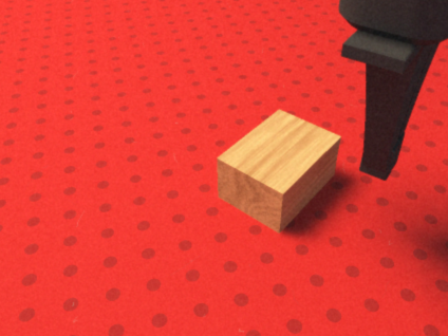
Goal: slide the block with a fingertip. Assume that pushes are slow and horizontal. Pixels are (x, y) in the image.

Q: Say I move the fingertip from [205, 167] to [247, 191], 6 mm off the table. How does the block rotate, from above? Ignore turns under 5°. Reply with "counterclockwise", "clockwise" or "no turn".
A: counterclockwise
